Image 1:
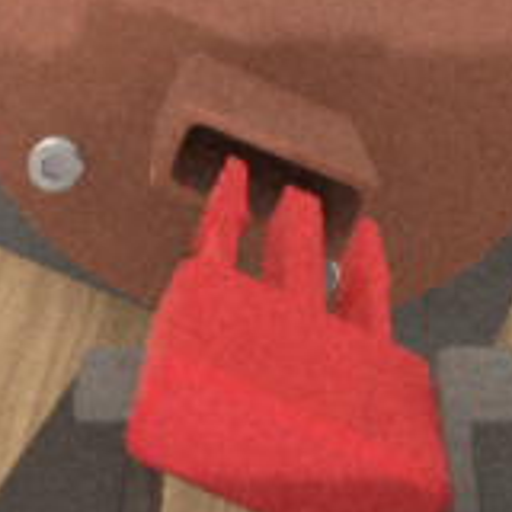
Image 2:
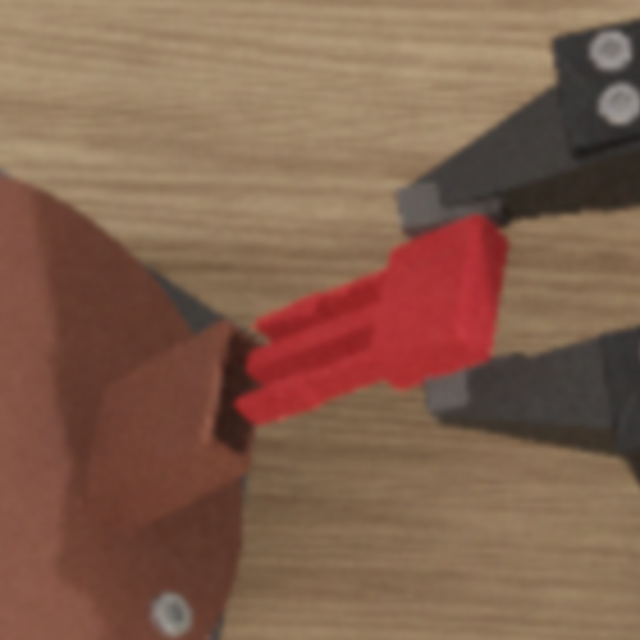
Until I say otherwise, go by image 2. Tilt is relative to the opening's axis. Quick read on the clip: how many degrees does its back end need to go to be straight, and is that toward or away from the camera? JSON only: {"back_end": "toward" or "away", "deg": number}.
{"back_end": "toward", "deg": 2}
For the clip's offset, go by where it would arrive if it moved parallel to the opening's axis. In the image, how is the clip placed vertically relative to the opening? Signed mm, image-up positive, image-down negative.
+1 mm
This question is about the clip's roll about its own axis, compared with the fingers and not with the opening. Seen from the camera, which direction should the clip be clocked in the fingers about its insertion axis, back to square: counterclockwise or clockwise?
counterclockwise
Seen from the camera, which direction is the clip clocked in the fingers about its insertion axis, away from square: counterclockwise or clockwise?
clockwise
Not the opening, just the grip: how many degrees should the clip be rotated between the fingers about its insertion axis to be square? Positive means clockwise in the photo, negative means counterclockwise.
-26°
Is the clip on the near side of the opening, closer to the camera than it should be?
No
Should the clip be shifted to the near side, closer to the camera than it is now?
Yes
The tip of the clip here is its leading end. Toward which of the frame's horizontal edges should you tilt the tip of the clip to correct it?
Toward the bottom edge
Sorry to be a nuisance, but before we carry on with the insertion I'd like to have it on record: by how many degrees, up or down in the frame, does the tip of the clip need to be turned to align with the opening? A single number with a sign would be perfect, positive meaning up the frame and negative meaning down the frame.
-6°
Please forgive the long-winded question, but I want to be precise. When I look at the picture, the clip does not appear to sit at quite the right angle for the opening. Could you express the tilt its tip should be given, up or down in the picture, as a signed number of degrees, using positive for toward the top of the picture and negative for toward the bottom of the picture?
-6°
